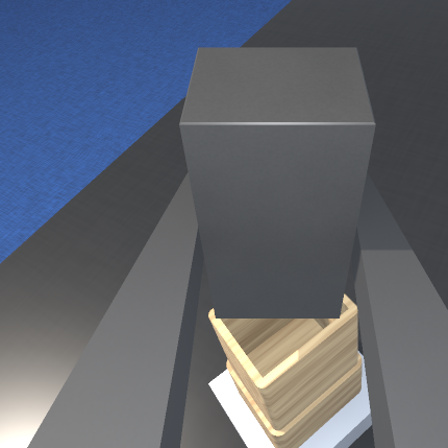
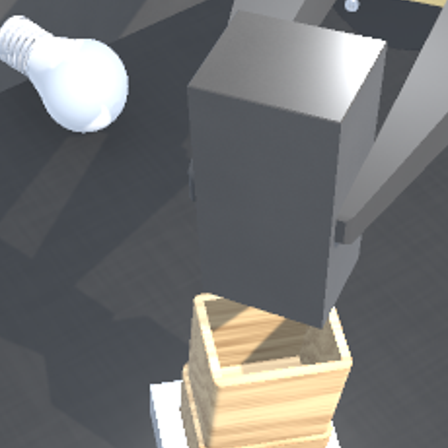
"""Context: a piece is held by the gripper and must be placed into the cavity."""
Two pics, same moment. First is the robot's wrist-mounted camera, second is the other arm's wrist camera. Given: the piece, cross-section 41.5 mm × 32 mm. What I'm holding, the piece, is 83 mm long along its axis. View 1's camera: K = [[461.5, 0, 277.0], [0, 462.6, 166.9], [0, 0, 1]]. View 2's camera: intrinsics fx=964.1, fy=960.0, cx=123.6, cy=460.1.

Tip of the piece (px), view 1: [277, 277]
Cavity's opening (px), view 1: [281, 311]
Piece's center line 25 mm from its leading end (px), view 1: [277, 234]
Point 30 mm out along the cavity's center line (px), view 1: [272, 269]
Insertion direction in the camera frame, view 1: [0.12, 0.71, 0.69]
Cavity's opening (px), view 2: [271, 329]
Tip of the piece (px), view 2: [280, 275]
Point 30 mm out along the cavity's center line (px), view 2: [283, 277]
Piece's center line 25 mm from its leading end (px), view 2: [282, 221]
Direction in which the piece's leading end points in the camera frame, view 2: [0.12, 0.49, 0.86]
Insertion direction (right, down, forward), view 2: [0.01, 0.45, 0.89]
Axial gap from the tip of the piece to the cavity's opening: 28.0 mm
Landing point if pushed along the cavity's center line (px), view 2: [269, 324]
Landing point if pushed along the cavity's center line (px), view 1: [285, 315]

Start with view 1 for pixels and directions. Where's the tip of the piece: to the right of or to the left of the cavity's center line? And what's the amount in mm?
1.2 mm right

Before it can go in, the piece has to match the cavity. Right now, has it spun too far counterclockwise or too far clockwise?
clockwise

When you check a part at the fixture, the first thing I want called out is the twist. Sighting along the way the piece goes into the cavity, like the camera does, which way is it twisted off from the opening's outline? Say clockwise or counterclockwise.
clockwise

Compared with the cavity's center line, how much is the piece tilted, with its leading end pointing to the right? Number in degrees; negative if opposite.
-7

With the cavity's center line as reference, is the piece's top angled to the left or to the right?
Right

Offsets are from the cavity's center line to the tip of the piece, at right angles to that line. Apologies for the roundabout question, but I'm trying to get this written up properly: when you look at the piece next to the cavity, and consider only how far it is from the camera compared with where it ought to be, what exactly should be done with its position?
Move it farther from the camera

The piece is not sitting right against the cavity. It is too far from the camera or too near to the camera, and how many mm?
Too near to the camera, by 2.3 mm.

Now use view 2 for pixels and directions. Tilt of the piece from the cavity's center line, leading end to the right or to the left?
Right

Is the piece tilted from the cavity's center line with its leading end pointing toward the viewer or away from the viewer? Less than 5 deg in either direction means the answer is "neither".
neither

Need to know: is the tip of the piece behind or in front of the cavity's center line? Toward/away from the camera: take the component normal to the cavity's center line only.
Behind

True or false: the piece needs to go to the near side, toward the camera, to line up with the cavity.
True
